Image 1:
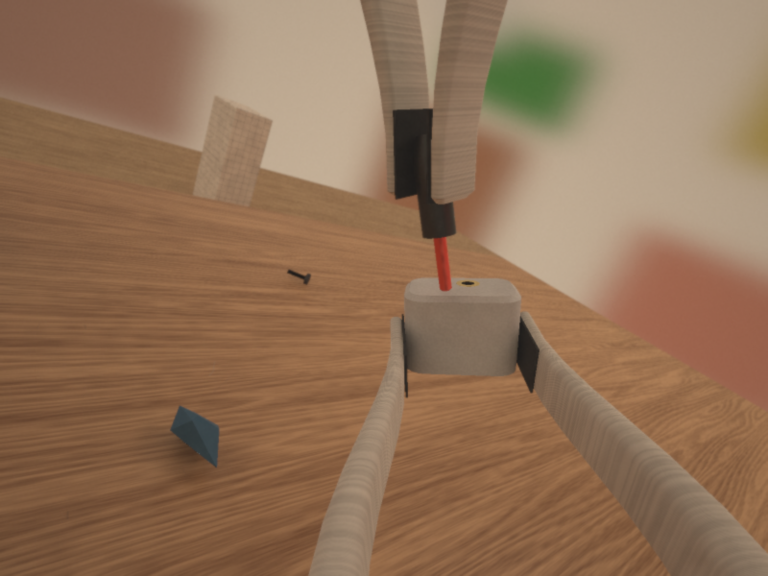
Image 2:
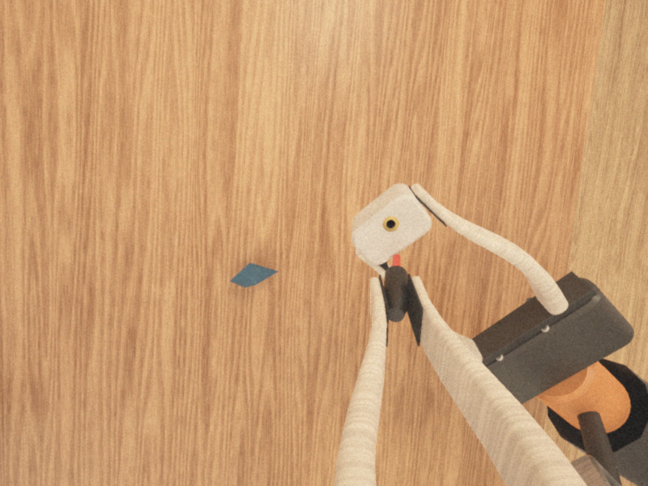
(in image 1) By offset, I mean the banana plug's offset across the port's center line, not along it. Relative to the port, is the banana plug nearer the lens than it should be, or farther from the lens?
Nearer
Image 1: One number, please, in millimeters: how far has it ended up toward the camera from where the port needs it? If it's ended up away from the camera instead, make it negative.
+16 mm
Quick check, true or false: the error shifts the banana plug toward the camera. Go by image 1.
True
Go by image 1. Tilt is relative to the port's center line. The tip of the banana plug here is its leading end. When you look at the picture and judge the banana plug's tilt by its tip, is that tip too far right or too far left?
The tip is too far right.
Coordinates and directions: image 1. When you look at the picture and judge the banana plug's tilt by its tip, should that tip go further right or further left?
The tip should go further left.
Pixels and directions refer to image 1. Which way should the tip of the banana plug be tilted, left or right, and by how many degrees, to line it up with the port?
Left, 7 degrees
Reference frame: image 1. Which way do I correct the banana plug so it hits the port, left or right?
right
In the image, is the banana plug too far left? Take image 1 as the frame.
Yes
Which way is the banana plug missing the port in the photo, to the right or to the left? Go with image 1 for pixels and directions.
It's missing it to the left.
